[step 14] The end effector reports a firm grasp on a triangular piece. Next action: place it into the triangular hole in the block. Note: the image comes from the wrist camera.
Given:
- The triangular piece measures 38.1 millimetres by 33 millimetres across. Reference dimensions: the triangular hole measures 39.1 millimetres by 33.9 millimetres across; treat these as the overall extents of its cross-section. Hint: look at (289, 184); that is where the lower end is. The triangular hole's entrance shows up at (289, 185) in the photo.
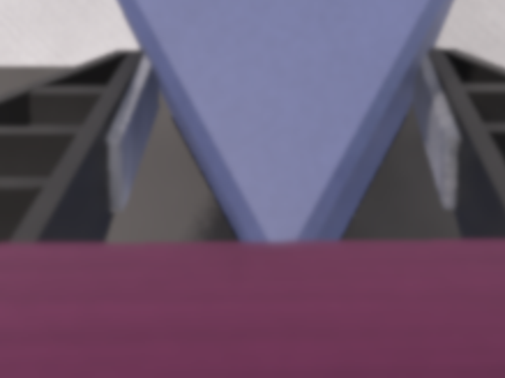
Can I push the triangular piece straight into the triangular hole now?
Yes. It's lined up and straight, so guide it straight in.
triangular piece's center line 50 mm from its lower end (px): (286, 109)
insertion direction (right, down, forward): [-0.01, 0.40, 0.92]
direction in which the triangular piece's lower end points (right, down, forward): [-0.01, 0.40, 0.92]
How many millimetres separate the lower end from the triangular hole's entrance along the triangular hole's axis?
Can't tell exactly from nearly end-on: roughly 0 to 17 mm. A look from the side would settle it.
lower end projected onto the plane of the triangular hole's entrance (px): (289, 185)
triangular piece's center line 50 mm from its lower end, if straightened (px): (286, 109)
